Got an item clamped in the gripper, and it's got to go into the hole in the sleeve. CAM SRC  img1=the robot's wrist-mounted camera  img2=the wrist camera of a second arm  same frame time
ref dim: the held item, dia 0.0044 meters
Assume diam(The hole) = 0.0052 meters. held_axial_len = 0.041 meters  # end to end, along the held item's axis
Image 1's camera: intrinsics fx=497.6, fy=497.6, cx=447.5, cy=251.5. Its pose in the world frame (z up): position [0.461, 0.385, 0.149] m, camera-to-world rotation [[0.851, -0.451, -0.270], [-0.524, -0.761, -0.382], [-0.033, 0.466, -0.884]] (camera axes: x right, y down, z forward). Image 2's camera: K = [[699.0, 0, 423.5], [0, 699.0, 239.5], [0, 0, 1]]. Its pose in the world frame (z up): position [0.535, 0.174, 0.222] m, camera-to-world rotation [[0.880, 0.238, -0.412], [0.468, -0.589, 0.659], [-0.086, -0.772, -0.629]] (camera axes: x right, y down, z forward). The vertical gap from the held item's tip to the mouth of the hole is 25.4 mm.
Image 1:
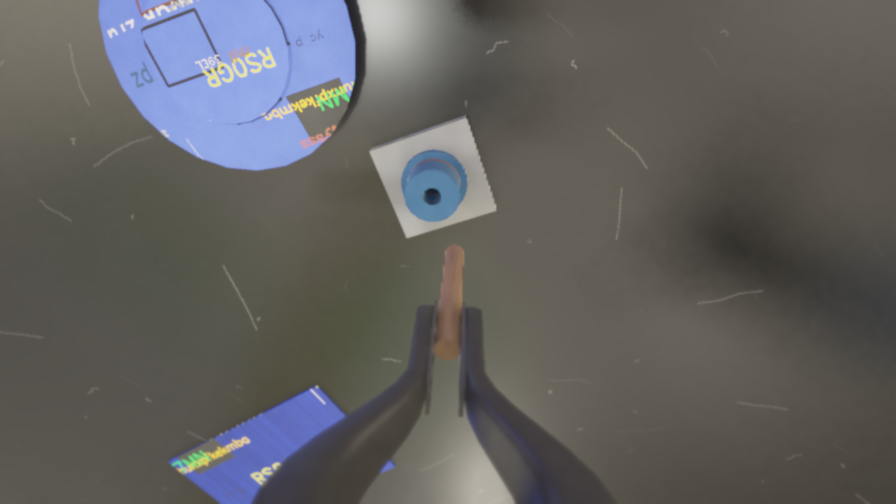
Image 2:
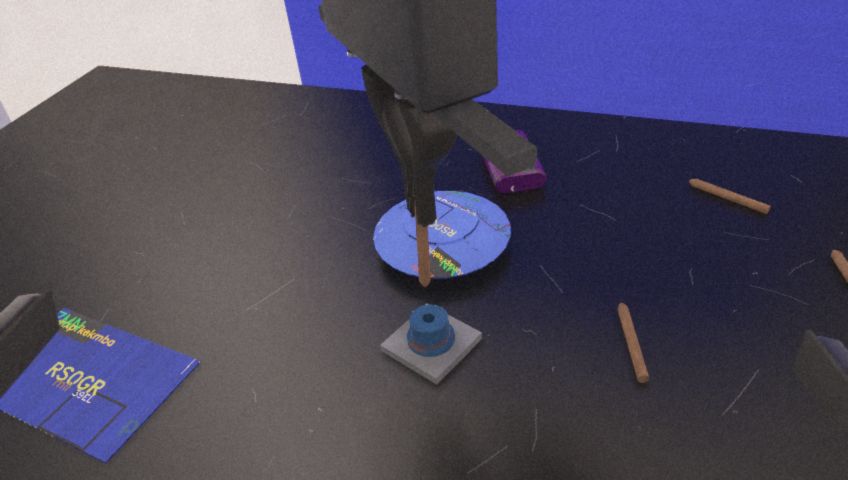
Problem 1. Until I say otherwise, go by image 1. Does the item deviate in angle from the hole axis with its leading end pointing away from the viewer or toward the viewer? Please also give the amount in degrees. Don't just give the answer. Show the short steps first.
If it were straight, the item would be seen about 27° from end-on
It's seen about 24° from end-on
Its tail end leans 27 - 24 = 3° toward the viewer, so its leading end points away from the viewer
Answer: away, 3°
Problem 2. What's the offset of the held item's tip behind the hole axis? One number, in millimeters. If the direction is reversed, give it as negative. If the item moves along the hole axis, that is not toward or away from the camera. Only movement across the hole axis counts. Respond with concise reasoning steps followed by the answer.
Image 1: leading end at (454, 248), hole at (432, 196)
Image 2: leading end at (425, 285), hole at (428, 317)
Let g be the gap along the axis, d the offset away from image 1's camera, and s the offset to the right in image 1
s ≈ 7.3 mm
In image 1 it looks 11.4 mm out along the axis: 0.37 g + 0.93 d - 0.06 s = 11.4
In image 2 it looks 12.3 mm out along the axis: 0.7 g - 0.25 d - 0.67 s = 12.3
Solving: g = 25.5 mm, d = 2.6 mm
Answer: +2.6
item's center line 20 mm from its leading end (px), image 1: (451, 288)
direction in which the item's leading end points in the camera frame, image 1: [0.04, -0.42, 0.91]
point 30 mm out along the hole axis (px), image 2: (422, 262)
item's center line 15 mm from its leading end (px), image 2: (423, 254)
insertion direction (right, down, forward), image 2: [0.09, 0.77, 0.63]
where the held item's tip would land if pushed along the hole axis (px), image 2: (430, 331)
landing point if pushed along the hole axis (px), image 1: (456, 207)
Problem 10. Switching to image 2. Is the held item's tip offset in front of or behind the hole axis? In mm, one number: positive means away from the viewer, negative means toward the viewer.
-7.8
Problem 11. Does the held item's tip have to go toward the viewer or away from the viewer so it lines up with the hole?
away
